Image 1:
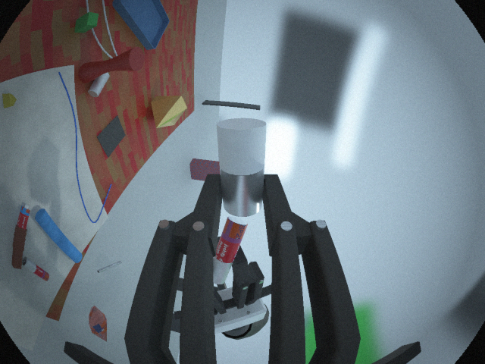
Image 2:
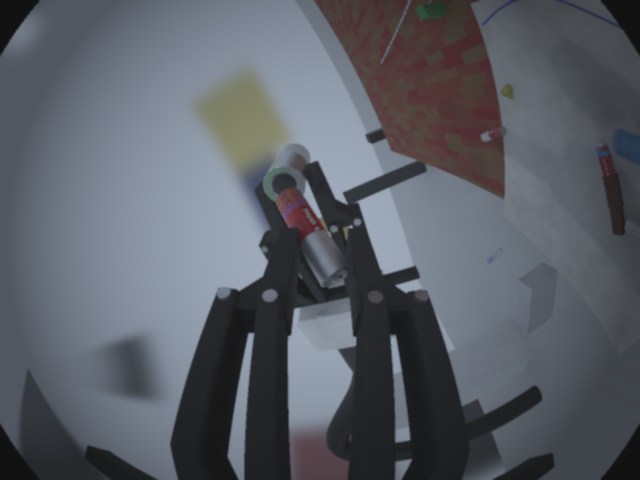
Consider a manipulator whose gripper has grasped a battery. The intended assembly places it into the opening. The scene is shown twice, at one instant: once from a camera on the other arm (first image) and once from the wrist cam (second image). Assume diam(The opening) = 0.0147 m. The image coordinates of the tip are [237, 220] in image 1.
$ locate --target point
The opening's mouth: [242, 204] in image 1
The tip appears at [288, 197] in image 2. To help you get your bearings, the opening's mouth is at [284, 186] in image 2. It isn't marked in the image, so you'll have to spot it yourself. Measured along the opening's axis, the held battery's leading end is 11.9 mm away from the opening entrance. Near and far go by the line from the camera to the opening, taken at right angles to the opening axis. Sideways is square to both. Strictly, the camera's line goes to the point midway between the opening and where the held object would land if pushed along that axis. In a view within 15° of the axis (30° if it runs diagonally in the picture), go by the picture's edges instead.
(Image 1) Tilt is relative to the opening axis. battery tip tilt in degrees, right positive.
21.0
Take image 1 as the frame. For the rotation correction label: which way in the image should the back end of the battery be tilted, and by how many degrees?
Right, 21.0°
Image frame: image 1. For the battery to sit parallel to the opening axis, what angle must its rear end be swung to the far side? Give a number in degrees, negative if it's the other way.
28.1
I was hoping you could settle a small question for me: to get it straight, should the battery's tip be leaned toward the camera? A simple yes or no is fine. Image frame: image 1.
Yes
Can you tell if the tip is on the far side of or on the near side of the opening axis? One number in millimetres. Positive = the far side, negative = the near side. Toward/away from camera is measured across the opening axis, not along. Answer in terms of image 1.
-2.6
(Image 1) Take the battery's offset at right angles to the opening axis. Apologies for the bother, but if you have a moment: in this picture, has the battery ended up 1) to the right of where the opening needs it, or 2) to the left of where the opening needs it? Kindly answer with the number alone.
2
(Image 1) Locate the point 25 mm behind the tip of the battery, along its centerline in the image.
[226, 252]
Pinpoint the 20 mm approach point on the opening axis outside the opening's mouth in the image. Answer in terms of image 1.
[243, 225]
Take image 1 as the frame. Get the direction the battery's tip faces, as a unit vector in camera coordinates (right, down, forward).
[0.34, -0.94, -0.06]
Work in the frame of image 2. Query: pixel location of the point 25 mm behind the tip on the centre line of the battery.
[309, 233]
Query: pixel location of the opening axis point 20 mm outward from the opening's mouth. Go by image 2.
[277, 203]
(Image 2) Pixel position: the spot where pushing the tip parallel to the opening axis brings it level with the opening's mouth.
[291, 188]
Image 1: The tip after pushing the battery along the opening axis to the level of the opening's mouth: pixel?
[237, 206]
